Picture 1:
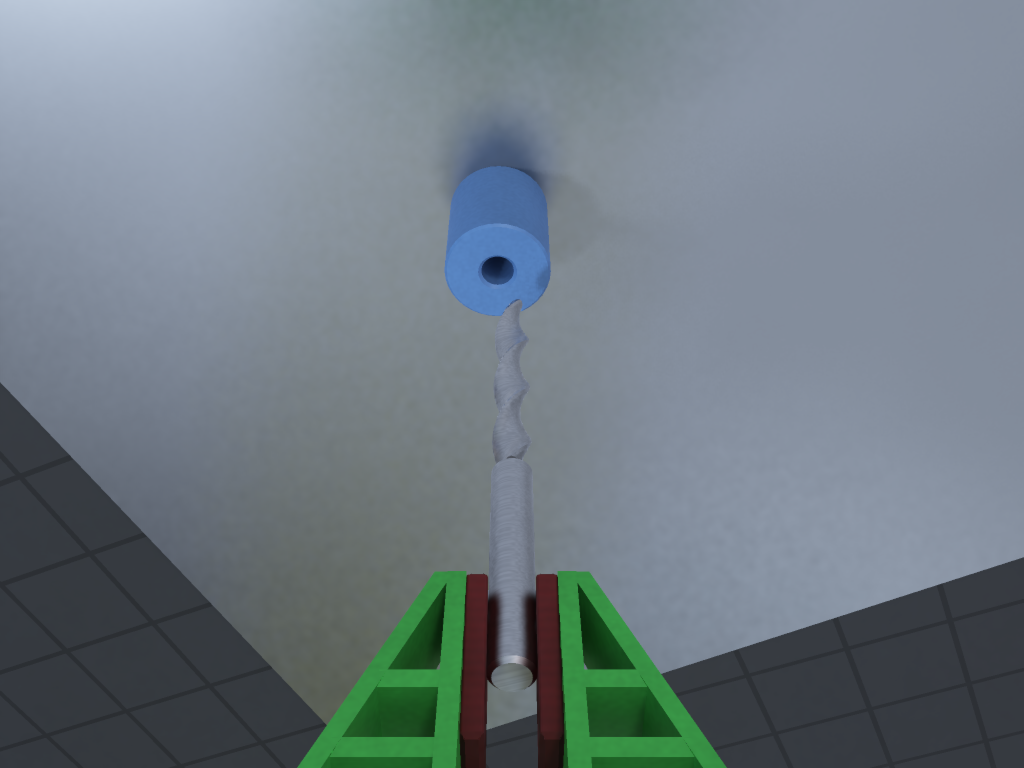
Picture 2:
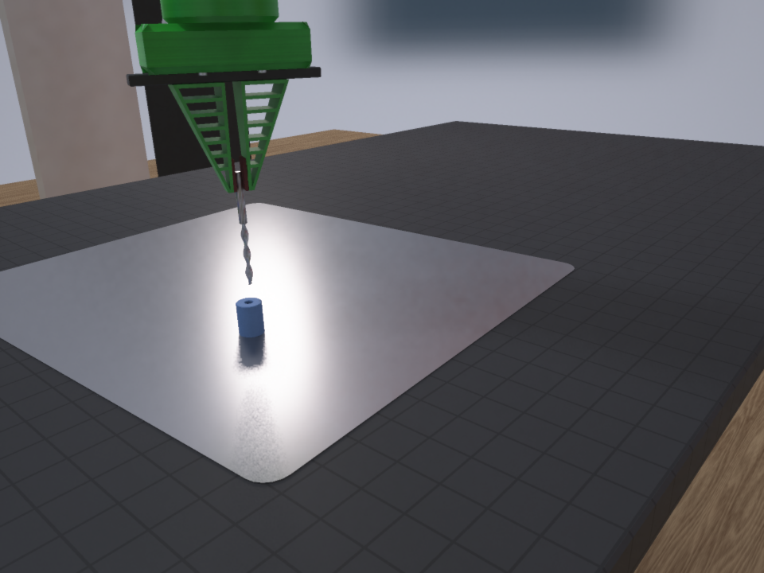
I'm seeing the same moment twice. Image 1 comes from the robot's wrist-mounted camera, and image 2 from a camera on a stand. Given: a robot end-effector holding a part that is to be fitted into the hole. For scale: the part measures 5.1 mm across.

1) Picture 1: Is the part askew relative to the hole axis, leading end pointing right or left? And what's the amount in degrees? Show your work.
Leading end at (512, 311)
50 mm back along its center line: (511, 520)
If it were straight, that would be at (512, 536)
The difference has a component of 0.3 px left
At about 8.51 px/mm, that's 0.3 / 8.51 = 0.0 mm
Its rear end leans asin(0.0 / 50) = 0° that way
Answer: 0 degrees
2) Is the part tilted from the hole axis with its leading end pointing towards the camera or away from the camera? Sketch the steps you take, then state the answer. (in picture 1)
Leading end at (512, 311)
50 mm back along its center line: (511, 520)
If it were straight, that would be at (512, 536)
The difference has a component of 15.7 px towards the camera
At about 6.27 px/mm, that's 15.7 / 6.27 = 2.5 mm
Its rear end leans asin(2.5 / 50) = 3° that way, so its leading end points away from the camera
Answer: Away
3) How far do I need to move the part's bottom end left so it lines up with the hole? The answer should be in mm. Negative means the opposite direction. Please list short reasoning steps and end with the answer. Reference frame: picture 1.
Leading end at (512, 311), hole at (497, 272)
Gap along the axis ≈ 12.5 mm
Pushed straight in, it lands at (512, 271)
Its miss has a component of 14.4 px right
Scale that way ≈ 6.1 px/mm
Offset = 14.4 / 6.1 = 2.4 mm
Answer: 2.4
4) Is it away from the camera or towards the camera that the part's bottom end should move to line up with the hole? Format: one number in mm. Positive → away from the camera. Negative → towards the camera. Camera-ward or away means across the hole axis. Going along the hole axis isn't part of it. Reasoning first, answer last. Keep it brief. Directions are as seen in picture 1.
Picture 1: leading end at (512, 311), hole at (497, 272)
Picture 2: leading end at (250, 283), hole at (248, 301)
Let g be the gap along the axis, d the offset away from picture 1's camera, and s the offset to the right in picture 1
s ≈ 2.4 mm
In picture 1 it looks 6.1 mm out along the axis: 0.5 g + 0.87 d - 0.01 s = 6.1
In picture 2 it looks 11.8 mm out along the axis: 0.93 g - 0.37 d + 0.07 s = 11.8
Solving: g = 12.5 mm, d = -0.1 mm
Answer: 0.1
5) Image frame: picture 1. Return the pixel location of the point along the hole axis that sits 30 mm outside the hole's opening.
(495, 378)
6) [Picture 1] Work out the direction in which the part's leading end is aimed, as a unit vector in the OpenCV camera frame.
[0.00, -0.54, 0.84]
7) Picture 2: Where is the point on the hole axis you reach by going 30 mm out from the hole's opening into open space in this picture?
(244, 259)
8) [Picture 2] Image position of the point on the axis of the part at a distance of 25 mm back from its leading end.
(246, 247)
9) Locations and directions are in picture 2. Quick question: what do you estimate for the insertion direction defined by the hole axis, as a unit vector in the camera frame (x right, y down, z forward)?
[0.02, 0.93, 0.37]
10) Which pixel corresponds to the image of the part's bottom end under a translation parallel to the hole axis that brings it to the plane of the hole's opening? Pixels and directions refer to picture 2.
(252, 301)
